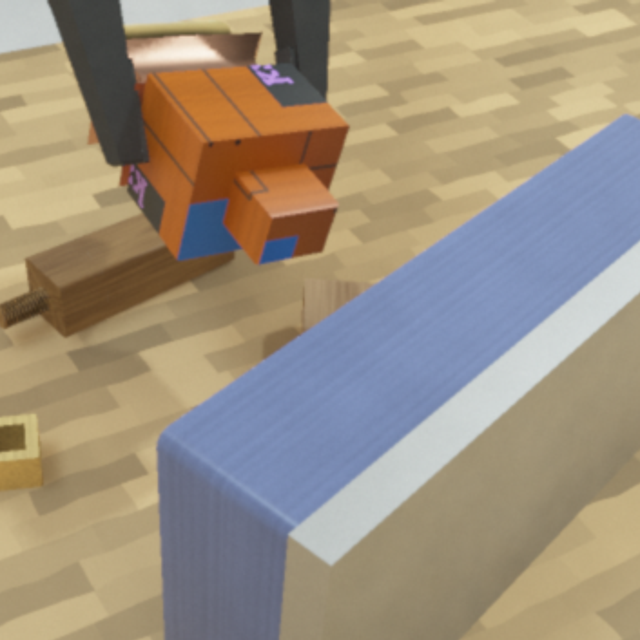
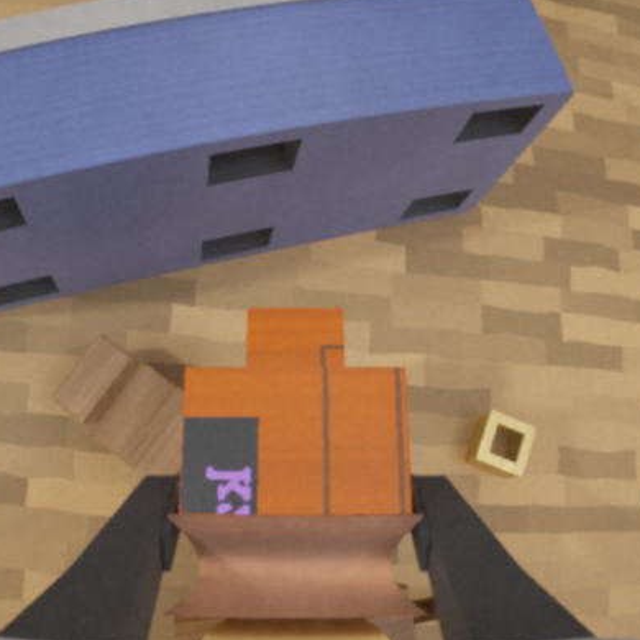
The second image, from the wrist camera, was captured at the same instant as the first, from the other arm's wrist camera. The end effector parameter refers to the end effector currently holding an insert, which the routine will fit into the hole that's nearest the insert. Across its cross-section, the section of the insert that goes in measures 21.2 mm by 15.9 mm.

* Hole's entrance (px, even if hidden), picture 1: (424, 293)
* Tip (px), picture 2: (295, 320)

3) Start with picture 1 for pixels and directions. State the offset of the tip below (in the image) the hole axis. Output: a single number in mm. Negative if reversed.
3.0
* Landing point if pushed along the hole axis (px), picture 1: (421, 306)
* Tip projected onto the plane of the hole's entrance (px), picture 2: (252, 169)

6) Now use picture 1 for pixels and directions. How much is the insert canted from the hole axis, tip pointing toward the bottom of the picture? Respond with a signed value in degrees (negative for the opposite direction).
16

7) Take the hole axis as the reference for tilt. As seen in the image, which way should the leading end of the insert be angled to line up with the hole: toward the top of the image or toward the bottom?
top
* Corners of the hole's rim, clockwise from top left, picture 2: (209, 154), (302, 138), (292, 170), (206, 186)
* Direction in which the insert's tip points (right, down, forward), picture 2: [0.00, -0.93, 0.38]
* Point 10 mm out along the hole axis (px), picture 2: (263, 199)
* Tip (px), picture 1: (298, 235)
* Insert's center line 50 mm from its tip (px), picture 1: (204, 121)
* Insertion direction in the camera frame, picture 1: [0.76, 0.50, -0.40]

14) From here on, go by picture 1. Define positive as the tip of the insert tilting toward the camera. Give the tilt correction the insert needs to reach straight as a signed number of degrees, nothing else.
-8

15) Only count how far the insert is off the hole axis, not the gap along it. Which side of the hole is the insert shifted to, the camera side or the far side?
The far side, 2.3 mm.

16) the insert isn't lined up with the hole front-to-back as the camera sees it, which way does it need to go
forward, toward the camera

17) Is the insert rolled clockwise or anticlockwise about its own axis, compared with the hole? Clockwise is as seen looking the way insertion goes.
Anticlockwise

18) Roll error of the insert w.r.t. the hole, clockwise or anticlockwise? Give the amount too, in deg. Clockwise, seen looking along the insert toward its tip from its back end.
Anticlockwise, 7 deg
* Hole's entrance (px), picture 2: (253, 162)

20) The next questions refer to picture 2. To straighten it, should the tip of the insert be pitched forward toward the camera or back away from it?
The tip should be pitched forward toward the camera.

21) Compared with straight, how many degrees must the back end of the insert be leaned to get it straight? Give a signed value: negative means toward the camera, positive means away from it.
+11°
